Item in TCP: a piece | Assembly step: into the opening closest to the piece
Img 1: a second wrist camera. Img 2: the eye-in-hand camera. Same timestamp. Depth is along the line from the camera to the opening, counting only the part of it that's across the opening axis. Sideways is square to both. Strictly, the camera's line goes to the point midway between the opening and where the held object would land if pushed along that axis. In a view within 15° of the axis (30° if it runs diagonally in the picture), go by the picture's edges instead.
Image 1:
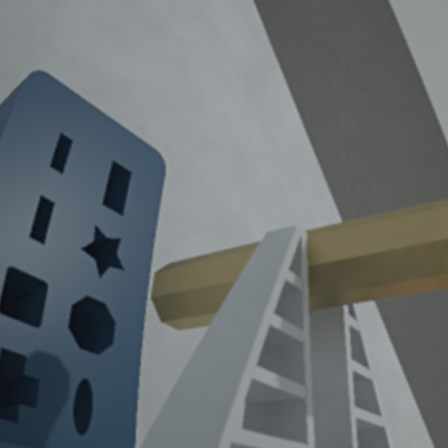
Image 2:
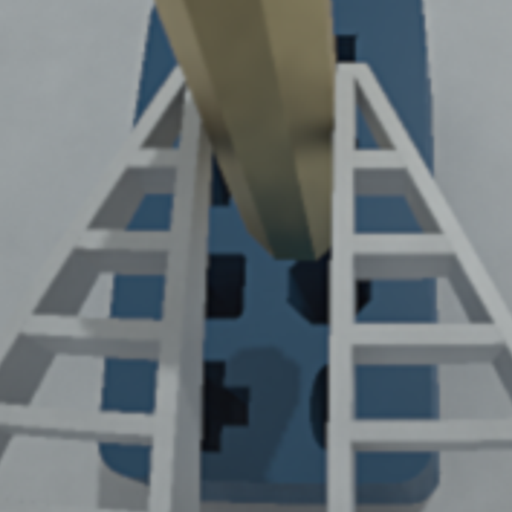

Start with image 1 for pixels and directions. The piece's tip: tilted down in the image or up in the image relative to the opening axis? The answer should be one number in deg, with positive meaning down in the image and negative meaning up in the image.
-7
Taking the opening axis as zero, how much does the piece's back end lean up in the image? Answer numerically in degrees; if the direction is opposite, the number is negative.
-7
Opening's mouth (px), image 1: (92, 325)
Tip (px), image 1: (174, 296)
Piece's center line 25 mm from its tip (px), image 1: (243, 283)
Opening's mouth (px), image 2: (329, 284)
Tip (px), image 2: (297, 212)
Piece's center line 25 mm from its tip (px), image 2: (284, 162)
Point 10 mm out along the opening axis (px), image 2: (323, 269)
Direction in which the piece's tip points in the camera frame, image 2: [0.00, 0.43, 0.90]
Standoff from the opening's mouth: 42.9 mm
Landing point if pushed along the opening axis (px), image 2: (329, 286)
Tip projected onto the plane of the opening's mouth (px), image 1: (92, 326)
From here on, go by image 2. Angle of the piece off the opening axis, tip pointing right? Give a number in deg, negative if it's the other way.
-3
